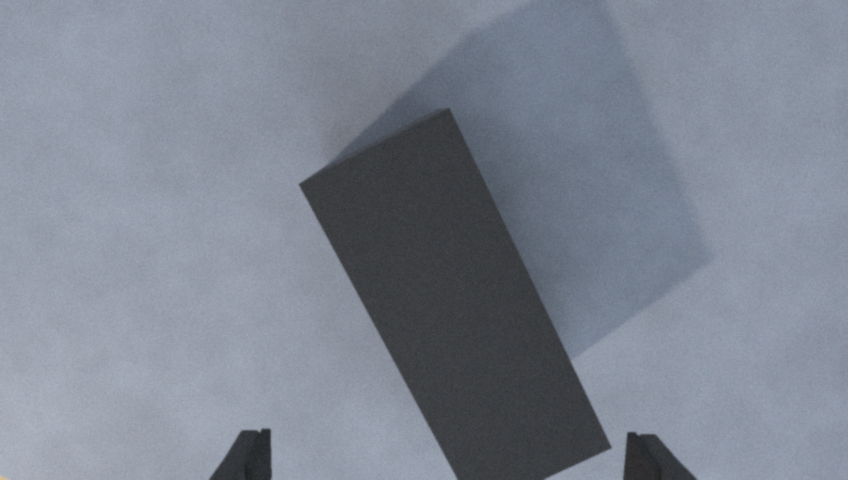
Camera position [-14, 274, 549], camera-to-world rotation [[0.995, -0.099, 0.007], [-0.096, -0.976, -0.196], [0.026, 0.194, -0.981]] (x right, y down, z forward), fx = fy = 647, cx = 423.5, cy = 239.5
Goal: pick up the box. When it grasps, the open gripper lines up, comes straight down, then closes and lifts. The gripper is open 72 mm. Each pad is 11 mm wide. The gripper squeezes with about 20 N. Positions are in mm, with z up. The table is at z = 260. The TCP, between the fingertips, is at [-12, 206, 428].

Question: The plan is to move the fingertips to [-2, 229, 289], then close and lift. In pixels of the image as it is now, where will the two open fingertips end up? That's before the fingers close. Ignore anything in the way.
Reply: [359, 220] and [535, 224]

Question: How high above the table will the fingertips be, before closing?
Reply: 29 mm

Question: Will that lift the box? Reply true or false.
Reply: false

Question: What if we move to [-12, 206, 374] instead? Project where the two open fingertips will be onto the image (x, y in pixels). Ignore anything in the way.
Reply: [310, 354] and [562, 358]

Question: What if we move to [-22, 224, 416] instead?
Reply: [227, 349] and [561, 353]

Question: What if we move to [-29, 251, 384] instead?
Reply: [217, 206] and [499, 211]

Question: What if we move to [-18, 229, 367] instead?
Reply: [285, 270] and [534, 274]
